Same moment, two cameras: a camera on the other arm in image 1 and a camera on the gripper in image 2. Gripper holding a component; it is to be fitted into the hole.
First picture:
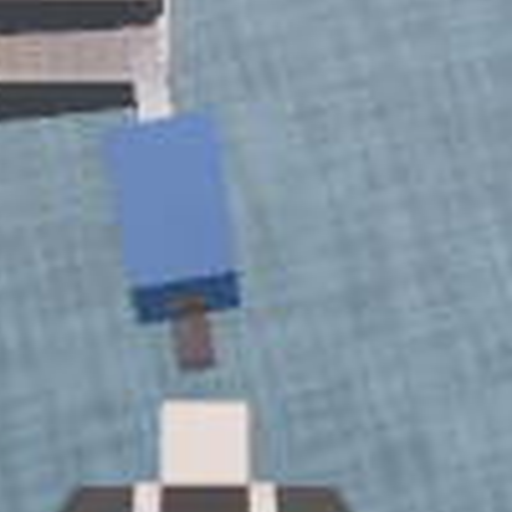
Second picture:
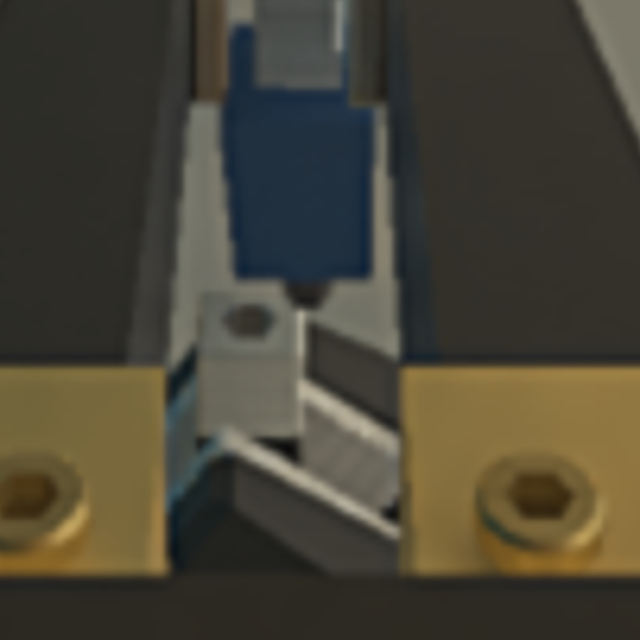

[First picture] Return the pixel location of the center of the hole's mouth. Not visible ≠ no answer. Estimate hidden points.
(204,411)
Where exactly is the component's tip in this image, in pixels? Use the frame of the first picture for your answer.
(197,365)
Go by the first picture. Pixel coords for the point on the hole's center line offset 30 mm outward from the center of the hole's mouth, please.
(204,108)
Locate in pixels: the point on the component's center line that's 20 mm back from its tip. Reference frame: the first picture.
(163,163)
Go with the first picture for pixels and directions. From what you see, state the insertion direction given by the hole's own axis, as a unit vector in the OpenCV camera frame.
[0.00, 0.92, -0.40]
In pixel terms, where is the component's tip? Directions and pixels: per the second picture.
(307,292)
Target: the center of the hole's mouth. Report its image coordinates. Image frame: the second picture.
(249,320)
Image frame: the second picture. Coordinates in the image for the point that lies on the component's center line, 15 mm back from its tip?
(302,144)
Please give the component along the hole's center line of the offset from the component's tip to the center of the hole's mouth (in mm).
3.0 mm
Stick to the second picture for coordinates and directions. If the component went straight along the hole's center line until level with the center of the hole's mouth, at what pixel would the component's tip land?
(307,326)
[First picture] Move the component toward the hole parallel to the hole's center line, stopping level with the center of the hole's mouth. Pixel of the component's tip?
(197,399)
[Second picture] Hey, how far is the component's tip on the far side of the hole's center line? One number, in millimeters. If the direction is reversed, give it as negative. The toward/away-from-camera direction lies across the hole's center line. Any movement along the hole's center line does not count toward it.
-0.7
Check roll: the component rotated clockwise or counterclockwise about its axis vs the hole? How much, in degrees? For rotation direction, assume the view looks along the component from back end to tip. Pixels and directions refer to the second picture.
Hard to tell from this view: somewhere between 26° clockwise and 4° counterclockwise. A closer look or another angle would help.
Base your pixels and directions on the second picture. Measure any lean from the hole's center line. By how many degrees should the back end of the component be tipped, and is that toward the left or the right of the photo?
2°, toward the right.
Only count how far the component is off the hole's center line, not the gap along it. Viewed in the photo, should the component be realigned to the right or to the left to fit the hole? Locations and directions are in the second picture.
Left
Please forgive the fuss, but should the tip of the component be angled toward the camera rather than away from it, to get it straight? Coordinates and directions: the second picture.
Yes
